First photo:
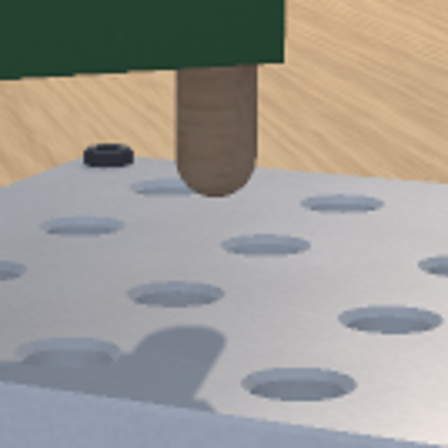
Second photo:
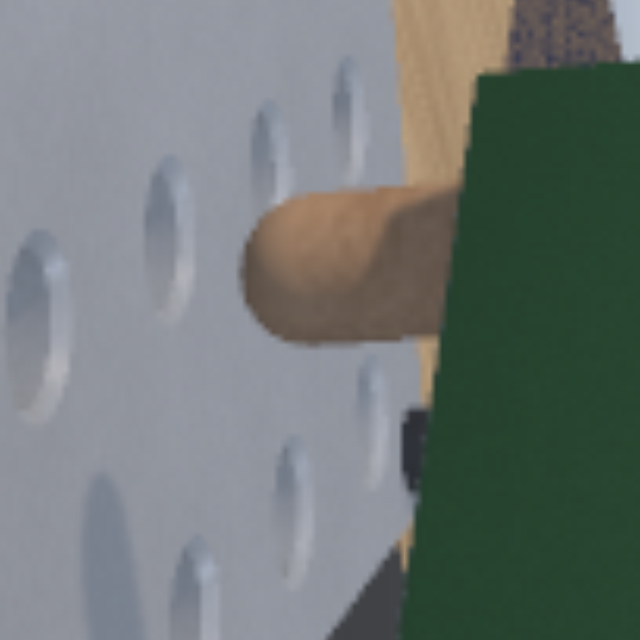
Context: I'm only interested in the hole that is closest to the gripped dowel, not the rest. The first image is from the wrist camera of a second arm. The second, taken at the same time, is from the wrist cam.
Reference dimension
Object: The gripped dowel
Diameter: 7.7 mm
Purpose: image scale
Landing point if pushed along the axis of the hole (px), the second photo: [63, 287]
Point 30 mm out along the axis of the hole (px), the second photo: [623, 283]
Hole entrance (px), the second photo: [39, 326]
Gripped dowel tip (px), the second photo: [244, 274]
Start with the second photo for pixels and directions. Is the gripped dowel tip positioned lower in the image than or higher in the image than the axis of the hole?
Higher
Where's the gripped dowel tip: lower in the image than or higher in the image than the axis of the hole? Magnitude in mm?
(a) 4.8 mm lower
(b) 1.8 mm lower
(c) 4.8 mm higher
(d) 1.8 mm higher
d
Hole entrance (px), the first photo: [175, 294]
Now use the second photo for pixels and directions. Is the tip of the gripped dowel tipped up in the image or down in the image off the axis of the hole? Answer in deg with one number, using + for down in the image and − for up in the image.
0.0
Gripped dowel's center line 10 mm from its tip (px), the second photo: [433, 260]
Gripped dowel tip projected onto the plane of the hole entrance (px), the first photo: [215, 295]
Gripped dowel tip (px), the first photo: [215, 196]
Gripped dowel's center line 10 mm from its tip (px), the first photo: [216, 90]
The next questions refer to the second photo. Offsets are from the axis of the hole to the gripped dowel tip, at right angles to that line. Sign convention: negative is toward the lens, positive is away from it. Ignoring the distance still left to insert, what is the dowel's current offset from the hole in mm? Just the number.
3.4
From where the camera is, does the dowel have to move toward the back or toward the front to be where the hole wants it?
front
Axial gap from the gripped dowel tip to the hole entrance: 9.7 mm
